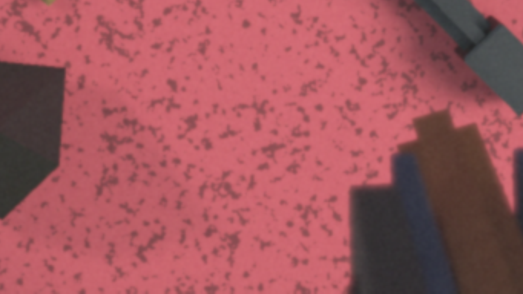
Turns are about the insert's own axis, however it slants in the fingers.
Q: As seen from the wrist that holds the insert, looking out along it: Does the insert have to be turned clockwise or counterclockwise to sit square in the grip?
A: Clockwise
